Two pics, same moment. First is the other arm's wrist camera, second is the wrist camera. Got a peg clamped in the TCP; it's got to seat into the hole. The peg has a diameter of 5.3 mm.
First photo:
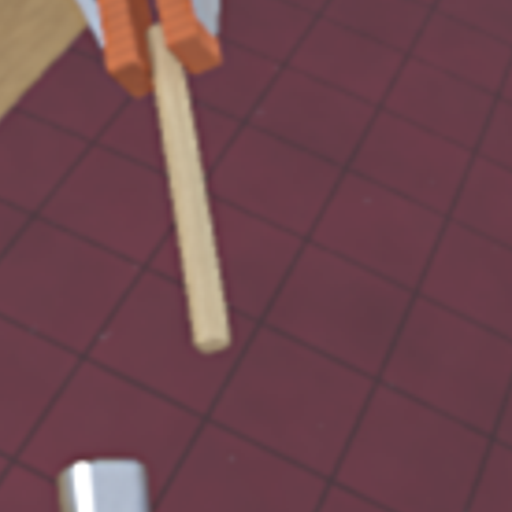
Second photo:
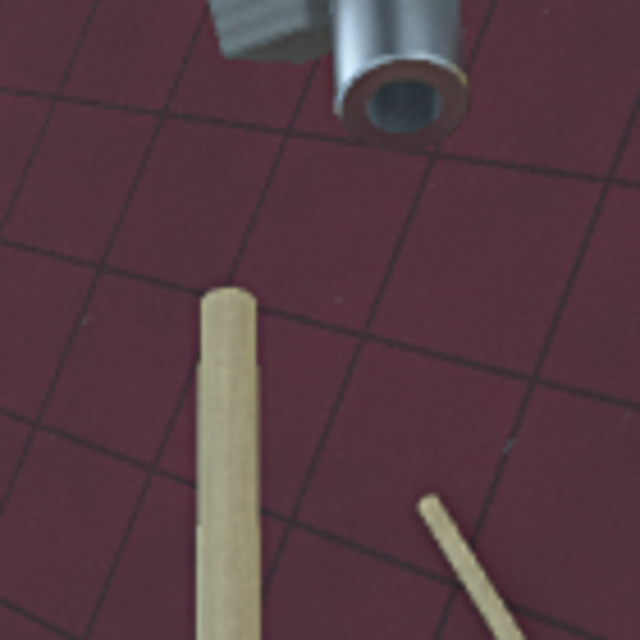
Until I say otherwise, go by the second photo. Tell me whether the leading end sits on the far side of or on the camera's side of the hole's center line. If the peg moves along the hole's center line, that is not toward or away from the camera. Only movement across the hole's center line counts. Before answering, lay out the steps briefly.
The second photo: leading end at (228, 303), hole at (404, 106)
The first photo: leading end at (213, 345), hole at (102, 472)
Let g be the gap along the axis, d the offset away from the second photo's camera, and s the offset to the right in the second photo
s ≈ -17.7 mm
In the second photo it looks 16.3 mm out along the axis: 0.7 g + 0.72 d + 0.06 s = 16.3
In the first photo it looks 17.5 mm out along the axis: 0.96 g - 0.25 d - 0.11 s = 17.5
Solving: g = 17.9 mm, d = 6.7 mm
So: far side

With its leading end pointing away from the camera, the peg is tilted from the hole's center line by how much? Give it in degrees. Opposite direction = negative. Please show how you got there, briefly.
Leading end at (228, 303)
30 mm back along its center line: (228, 587)
If it were straight, that would be at (228, 587)
The difference has a component of 0.0 px towards the camera
At about 5.8 px/mm, that's 0.0 / 5.8 = 0.0 mm
Its back end leans asin(0.0 / 30) = 0° that way
So: 0
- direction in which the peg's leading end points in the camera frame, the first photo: [0.10, 0.94, -0.34]
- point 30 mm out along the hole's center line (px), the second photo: (428, 353)
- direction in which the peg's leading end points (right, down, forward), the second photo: [0.00, -0.80, 0.59]
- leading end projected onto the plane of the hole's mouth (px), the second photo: (228, 166)
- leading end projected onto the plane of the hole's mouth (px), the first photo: (229, 456)
